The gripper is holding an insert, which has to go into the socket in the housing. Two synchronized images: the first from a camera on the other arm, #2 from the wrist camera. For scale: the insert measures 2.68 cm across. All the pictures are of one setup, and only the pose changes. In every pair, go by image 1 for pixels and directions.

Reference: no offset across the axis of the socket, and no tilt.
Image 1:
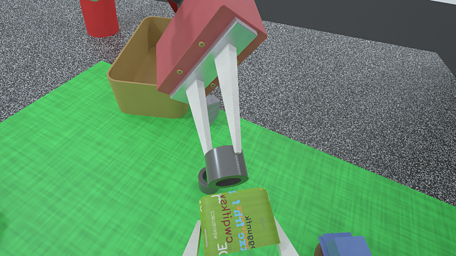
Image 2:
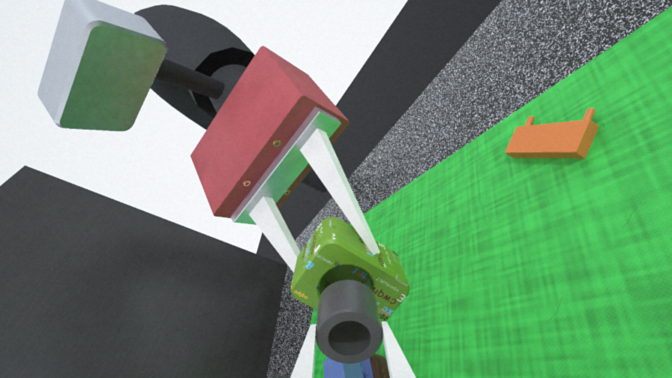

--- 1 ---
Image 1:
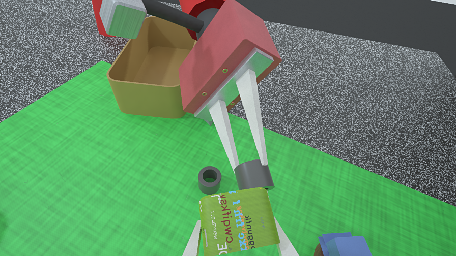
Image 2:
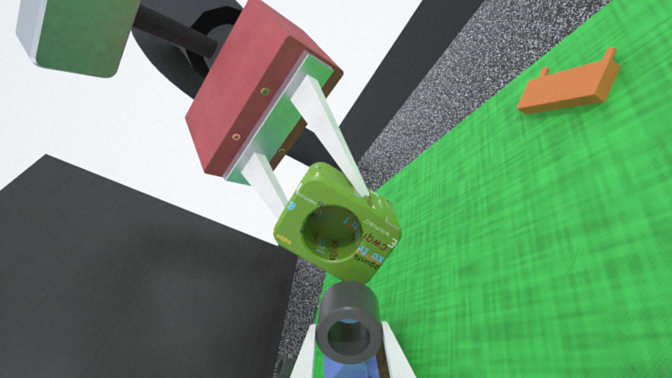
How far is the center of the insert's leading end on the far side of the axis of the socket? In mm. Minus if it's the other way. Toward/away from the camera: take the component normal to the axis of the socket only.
27.8
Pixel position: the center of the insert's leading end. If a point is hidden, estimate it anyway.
(257, 191)
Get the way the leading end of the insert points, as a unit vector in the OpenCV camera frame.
[0.21, 0.87, -0.44]
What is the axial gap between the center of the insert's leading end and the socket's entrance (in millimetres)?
8.0 mm
